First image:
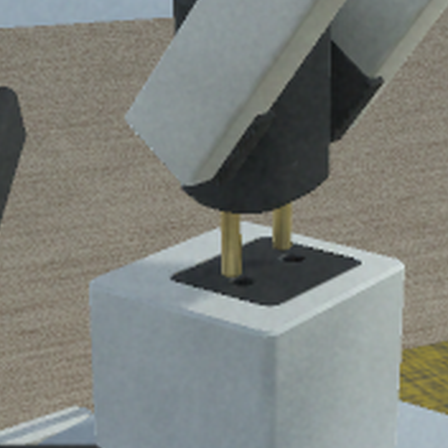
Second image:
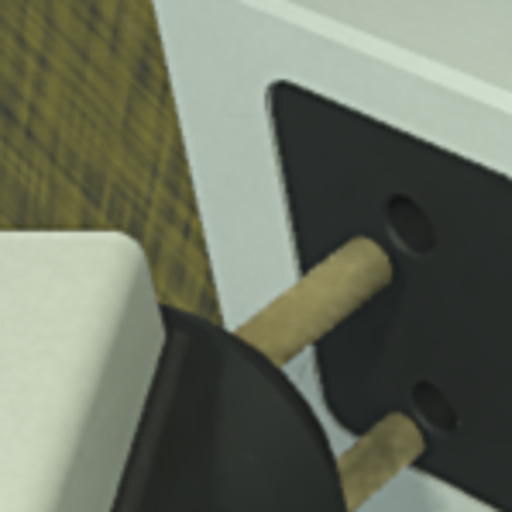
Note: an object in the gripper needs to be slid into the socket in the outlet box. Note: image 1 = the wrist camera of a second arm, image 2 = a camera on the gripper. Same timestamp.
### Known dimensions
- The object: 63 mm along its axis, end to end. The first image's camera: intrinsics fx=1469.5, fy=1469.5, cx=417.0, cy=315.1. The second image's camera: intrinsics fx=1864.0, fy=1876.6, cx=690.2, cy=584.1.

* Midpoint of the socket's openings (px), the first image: [267, 269]
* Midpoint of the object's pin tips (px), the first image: [257, 260]
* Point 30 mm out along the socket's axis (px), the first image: [268, 140]
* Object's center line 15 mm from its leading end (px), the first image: [256, 198]
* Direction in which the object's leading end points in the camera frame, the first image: [-0.03, 0.91, 0.42]
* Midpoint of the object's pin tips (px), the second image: [392, 347]
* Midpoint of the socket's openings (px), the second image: [420, 322]
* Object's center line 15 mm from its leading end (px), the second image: [268, 450]
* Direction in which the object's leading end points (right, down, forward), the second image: [0.58, -0.61, 0.53]
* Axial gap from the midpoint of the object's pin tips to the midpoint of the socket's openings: 2.3 mm
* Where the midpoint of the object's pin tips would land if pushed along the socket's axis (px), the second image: [411, 334]
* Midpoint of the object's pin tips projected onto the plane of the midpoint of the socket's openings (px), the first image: [257, 270]

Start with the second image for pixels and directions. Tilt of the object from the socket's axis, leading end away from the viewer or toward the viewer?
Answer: Toward

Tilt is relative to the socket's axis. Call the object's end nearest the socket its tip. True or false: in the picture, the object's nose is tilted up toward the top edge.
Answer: True

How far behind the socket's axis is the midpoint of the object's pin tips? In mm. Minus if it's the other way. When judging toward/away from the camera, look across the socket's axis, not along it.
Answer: 2.3

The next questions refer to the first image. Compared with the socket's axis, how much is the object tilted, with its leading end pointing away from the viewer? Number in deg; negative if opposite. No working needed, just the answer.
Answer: 3

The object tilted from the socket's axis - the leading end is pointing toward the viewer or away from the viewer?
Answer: Away
